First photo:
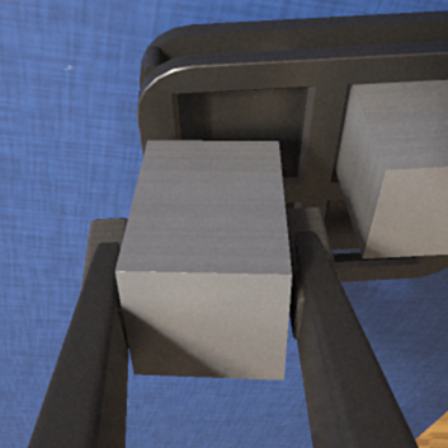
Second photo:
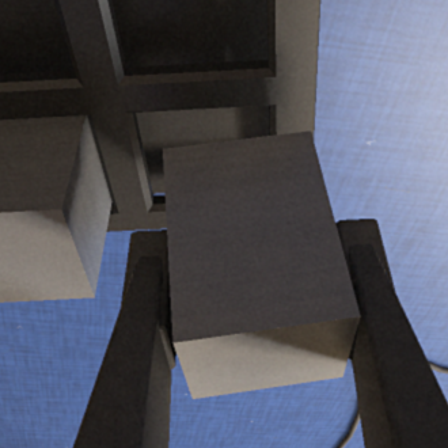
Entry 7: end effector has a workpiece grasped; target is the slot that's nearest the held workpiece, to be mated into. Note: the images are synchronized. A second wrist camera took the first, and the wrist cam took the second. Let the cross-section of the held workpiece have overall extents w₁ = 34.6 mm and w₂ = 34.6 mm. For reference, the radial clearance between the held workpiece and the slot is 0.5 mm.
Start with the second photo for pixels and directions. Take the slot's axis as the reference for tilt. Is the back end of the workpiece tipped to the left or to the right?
right
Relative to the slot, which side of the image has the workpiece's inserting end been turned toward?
Left
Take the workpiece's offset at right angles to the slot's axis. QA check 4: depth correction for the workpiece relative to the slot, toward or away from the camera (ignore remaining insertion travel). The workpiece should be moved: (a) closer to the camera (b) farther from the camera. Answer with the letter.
b
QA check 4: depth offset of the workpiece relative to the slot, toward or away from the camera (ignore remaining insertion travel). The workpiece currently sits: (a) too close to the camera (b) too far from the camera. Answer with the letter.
a
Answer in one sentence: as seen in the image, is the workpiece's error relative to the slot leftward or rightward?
Its error is rightward.
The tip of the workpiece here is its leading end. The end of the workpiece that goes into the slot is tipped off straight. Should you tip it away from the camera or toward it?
away
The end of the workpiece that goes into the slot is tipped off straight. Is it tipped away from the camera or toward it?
toward
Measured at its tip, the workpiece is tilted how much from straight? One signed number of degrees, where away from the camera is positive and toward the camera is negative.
-8°
